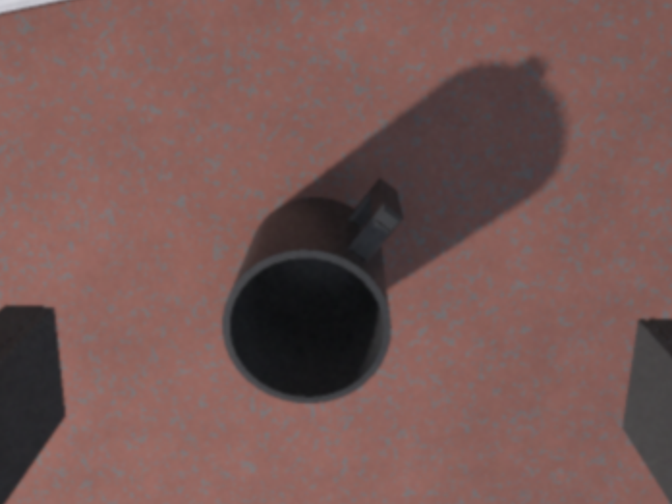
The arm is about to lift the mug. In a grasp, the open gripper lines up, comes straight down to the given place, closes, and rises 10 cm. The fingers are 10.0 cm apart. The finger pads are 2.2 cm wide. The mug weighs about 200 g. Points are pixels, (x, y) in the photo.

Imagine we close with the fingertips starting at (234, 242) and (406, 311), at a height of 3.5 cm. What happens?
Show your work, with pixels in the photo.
Way in: clear.
The fingers overlap it by 4.6 cm from their tips.
Width at the pads: 7.8 cm
Once gripped, the pads press on it head-on.
Weight: about 200 g
Center of mass: (319, 278), 0.2 cm horizontally from the middle of where it's gripped
The pads can hold that.
Answer: It's held firmly, and lifts cleanly.
